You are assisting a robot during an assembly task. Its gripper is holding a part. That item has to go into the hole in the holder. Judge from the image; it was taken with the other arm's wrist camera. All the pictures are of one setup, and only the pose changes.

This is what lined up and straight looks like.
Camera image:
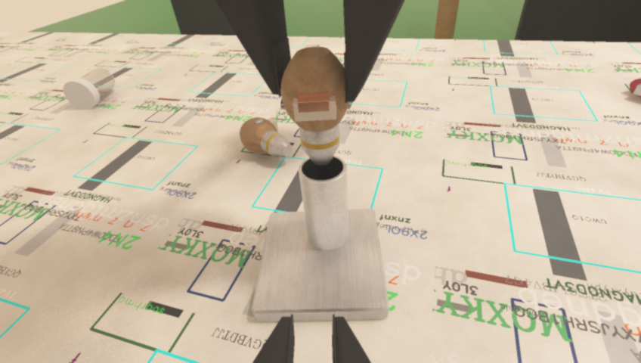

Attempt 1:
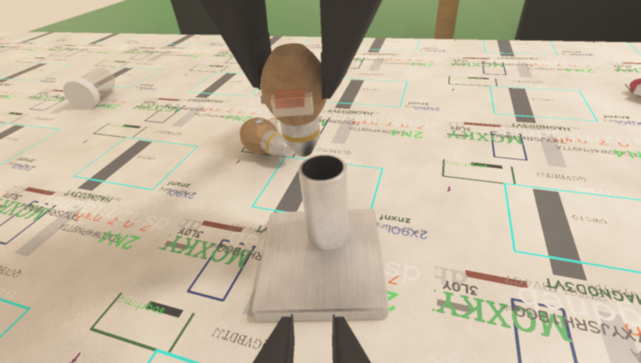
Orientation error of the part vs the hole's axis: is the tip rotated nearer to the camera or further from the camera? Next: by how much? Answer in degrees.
further, 3 deg

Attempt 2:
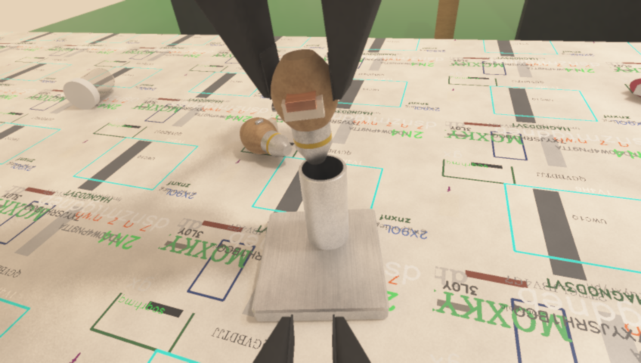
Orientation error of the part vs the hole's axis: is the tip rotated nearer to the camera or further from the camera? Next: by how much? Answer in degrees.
nearer, 2 deg

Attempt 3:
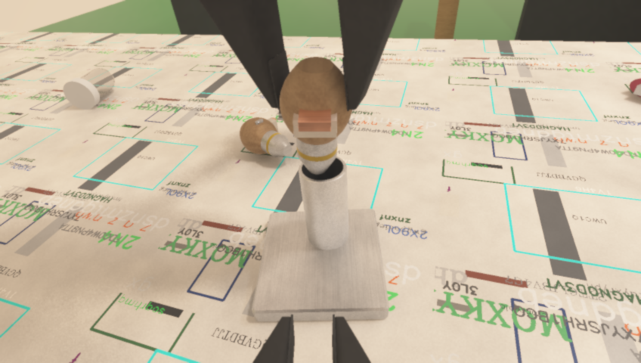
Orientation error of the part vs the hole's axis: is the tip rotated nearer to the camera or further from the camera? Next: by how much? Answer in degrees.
further, 6 deg

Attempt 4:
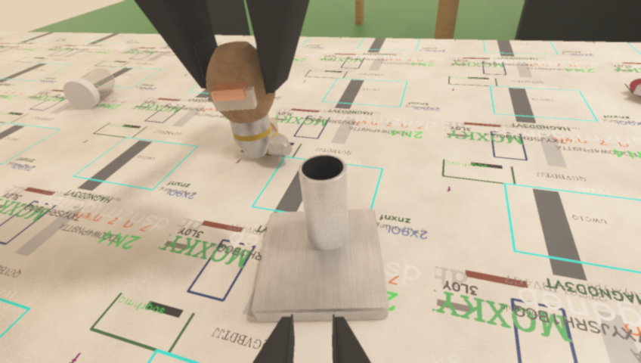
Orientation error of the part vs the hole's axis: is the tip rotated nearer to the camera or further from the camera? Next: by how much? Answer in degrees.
nearer, 3 deg
